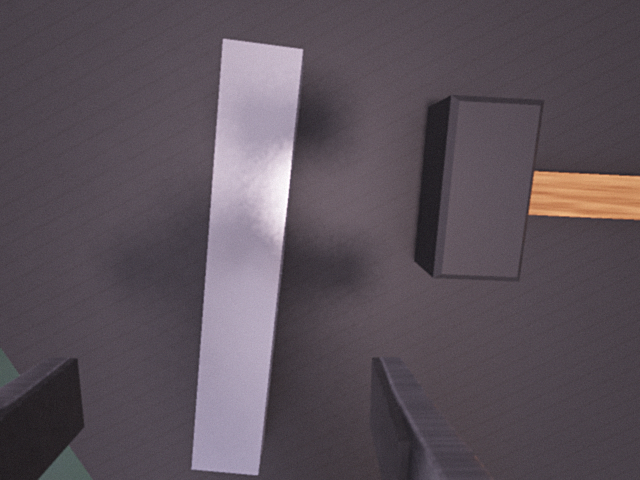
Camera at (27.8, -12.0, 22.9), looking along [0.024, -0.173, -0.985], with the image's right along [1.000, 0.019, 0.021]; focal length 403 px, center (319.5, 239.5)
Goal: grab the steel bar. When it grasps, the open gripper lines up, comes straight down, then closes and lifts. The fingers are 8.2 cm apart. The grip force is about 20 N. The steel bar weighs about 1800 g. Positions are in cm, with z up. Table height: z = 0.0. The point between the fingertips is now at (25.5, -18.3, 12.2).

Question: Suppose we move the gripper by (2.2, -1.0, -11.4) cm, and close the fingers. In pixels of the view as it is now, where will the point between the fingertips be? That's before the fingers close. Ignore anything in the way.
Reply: (307, 299)

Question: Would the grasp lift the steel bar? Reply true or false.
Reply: false
